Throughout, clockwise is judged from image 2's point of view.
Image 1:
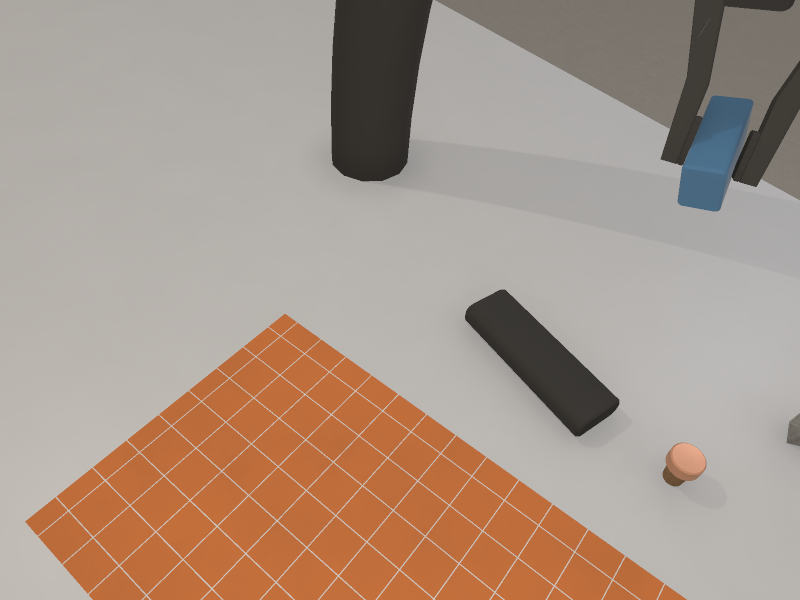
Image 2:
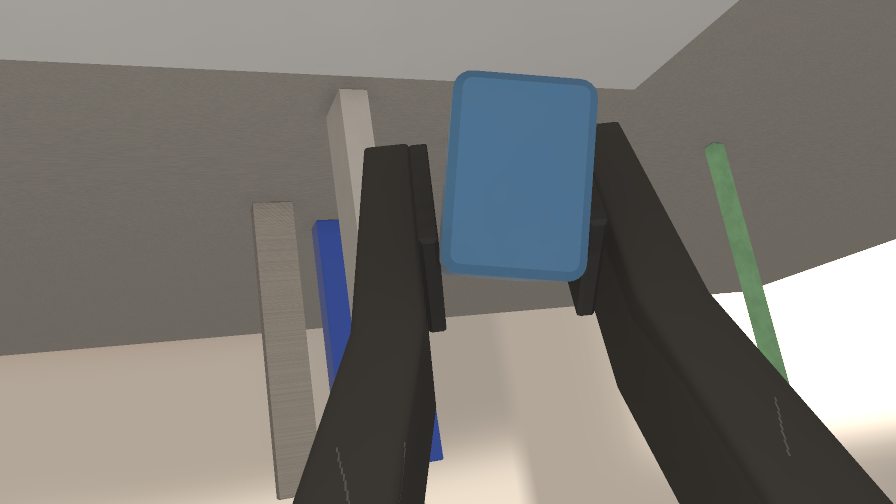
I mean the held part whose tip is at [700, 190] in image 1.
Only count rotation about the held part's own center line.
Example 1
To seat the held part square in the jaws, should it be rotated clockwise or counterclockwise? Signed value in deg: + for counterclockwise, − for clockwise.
10
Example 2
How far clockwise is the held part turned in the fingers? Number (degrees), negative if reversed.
10
